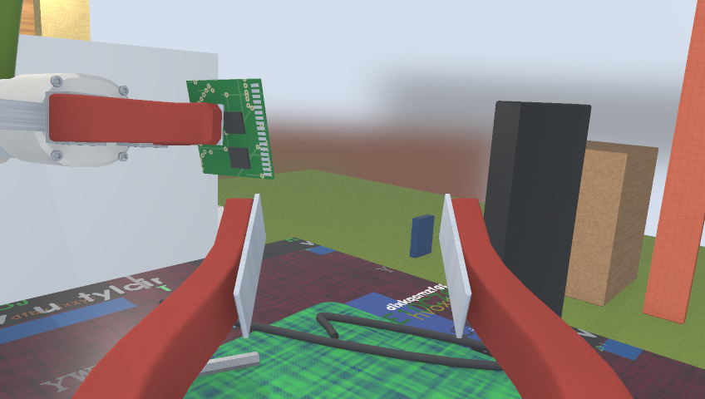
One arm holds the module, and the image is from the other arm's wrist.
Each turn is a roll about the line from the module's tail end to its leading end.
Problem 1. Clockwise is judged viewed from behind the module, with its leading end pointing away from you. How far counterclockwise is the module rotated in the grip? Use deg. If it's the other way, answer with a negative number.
-16
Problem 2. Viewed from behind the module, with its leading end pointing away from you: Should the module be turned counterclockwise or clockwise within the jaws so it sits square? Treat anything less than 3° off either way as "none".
Counterclockwise
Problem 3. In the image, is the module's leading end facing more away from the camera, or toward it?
Toward
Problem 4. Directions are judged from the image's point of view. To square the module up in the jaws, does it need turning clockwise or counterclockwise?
Clockwise
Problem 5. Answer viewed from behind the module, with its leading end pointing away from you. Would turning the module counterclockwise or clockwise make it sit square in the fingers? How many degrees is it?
Counterclockwise, 16°
